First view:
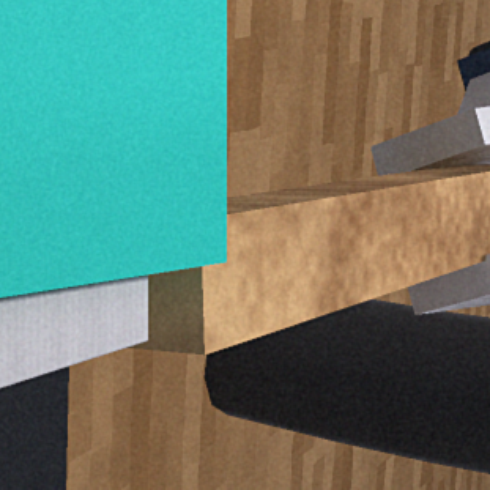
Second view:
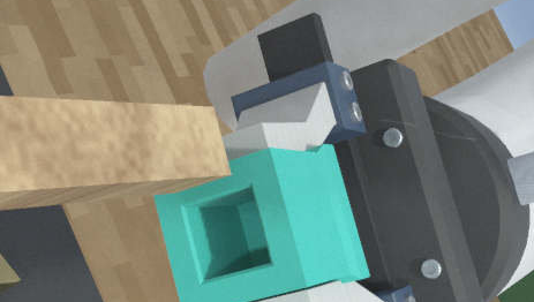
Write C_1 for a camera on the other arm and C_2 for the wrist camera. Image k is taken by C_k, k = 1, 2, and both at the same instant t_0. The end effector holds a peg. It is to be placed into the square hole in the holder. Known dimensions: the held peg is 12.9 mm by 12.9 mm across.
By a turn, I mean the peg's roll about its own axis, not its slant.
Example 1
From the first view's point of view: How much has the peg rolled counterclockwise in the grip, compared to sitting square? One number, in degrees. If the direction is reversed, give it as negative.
-17
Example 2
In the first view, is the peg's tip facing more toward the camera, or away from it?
toward
